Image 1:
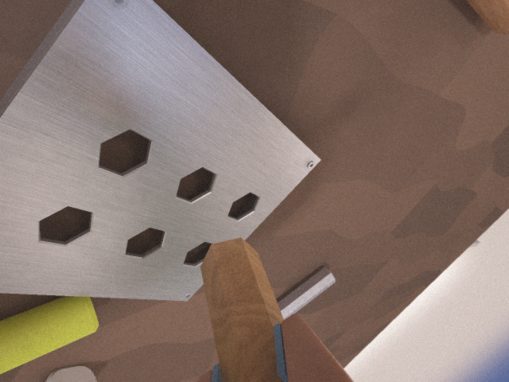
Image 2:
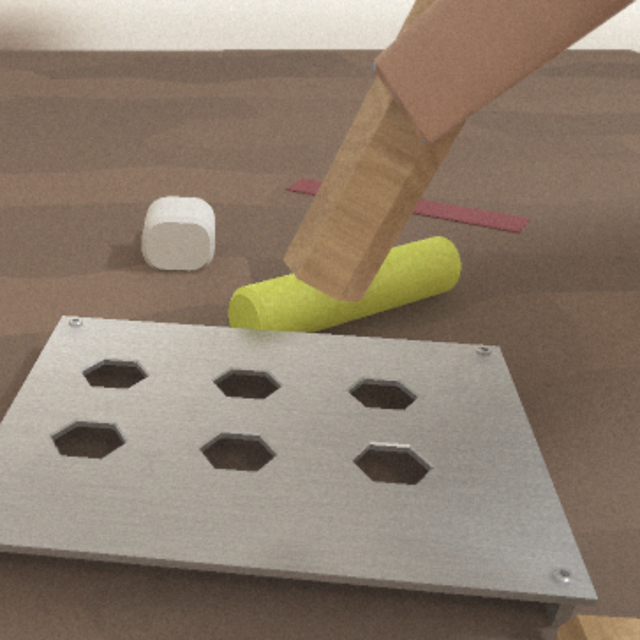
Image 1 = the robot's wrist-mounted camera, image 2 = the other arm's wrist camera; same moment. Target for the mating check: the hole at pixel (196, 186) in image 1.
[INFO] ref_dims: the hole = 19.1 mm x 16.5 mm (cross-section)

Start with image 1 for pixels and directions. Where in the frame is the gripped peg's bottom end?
[229, 259]
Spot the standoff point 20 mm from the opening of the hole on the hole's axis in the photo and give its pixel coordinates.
[220, 218]
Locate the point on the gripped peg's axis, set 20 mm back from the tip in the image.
[244, 309]
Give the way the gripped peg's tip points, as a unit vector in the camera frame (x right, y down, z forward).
[-0.26, -0.53, 0.81]
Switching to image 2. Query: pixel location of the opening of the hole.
[238, 450]
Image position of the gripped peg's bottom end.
[321, 280]
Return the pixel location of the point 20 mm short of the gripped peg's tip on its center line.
[370, 190]
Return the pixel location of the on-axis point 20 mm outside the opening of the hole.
[242, 377]
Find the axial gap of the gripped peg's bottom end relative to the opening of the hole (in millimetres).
44.1 mm
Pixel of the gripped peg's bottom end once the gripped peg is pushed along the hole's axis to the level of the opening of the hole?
[301, 455]
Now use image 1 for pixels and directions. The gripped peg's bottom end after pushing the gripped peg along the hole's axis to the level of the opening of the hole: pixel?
[171, 175]
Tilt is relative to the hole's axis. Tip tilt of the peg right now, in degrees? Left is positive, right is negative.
-12°
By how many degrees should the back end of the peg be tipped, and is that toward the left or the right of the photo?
12°, toward the right.
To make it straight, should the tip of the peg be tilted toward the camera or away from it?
The tip should be tilted 19° toward the camera.
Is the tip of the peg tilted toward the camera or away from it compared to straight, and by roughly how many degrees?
Away from the camera, 19°
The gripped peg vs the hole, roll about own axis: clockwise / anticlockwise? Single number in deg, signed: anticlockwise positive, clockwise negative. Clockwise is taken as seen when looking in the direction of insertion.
-9
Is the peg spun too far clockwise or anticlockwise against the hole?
clockwise
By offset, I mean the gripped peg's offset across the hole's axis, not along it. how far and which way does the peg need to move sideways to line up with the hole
5.7 mm right
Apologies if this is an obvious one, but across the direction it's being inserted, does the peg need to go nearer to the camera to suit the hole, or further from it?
further
